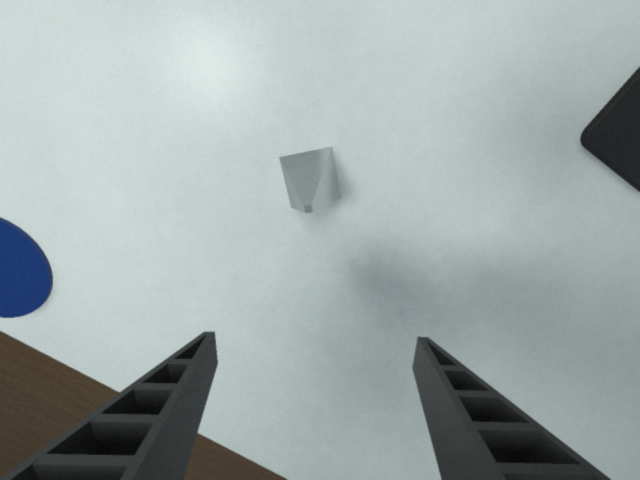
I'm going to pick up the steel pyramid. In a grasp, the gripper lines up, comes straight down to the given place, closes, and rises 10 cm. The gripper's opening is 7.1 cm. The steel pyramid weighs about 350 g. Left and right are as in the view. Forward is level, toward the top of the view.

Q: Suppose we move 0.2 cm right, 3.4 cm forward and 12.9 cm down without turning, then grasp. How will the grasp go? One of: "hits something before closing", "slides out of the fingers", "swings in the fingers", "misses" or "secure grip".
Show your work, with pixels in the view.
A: Open fingertips: (265, 173) and (373, 177)
Their height above the table: 3.6 cm
Way in: clear.
The fingers overlap it by 3.7 cm from their tips.
Width at the pads: 2.3 cm
Once gripped, the pads press on it about 15° from head-on.
Weight: about 350 g
Center of mass: (310, 185), 0.7 cm horizontally from the middle of where it's gripped
The pads can hold that.
Answer: secure grip

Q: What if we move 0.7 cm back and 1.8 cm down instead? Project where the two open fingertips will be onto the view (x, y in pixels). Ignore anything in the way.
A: (229, 333) and (402, 337)

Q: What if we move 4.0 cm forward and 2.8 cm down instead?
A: (223, 216) and (407, 222)
